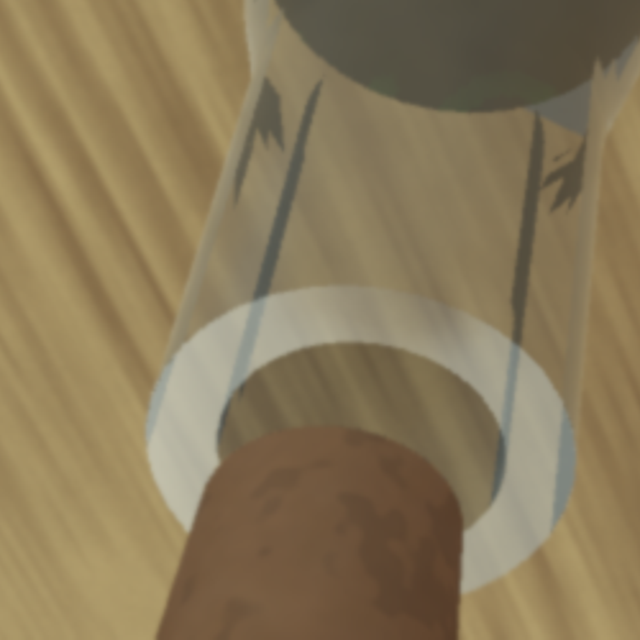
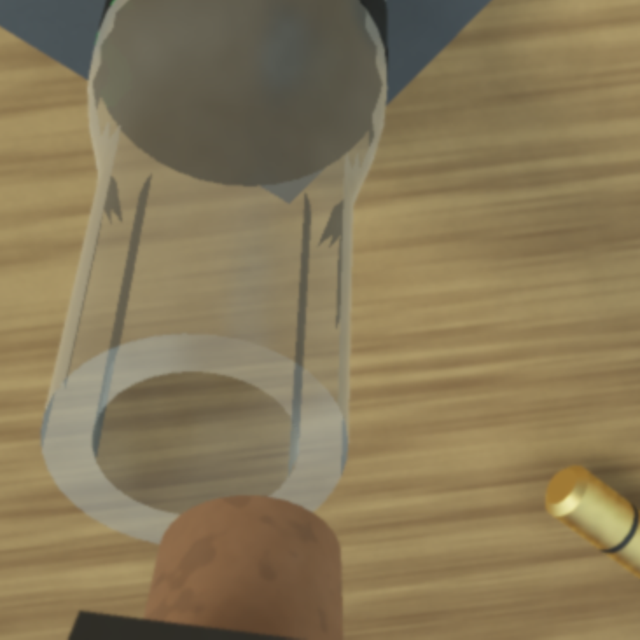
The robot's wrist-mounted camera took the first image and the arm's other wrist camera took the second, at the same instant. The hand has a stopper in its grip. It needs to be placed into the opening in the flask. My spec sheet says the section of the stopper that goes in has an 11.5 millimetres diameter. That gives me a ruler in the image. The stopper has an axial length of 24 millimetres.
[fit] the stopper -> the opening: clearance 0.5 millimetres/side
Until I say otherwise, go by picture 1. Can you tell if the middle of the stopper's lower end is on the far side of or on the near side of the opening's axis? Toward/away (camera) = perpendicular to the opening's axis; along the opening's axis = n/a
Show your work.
Picture 1: tip at (331, 524), opening at (361, 453)
Picture 2: tip at (250, 556), opening at (196, 446)
Let g be the gap along the axis, d the offset away from picture 1's camera, and s the offset to the right in picture 1
s ≈ -0.6 mm
In picture 1 it looks 2.8 mm out along the axis: 0.69 g + 0.72 d = 2.8
In picture 2 it looks 3.8 mm across the axis (right is positive): -0.97 d - 0.22 s = 3.8
Solving: g = 8.0 mm, d = -3.8 mm
Answer: Near side

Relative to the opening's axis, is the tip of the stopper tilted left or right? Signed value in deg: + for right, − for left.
-1

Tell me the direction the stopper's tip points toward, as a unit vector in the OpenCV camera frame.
[-0.01, -0.50, 0.86]

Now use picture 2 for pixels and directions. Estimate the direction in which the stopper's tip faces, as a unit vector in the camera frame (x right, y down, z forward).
[-0.06, -0.58, 0.81]

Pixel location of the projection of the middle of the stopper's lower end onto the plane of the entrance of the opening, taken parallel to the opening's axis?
(258, 453)

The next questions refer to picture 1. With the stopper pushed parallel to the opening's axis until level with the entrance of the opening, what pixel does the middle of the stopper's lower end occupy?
(359, 385)

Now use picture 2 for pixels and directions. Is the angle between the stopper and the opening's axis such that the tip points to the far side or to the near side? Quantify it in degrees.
Near side, 1°
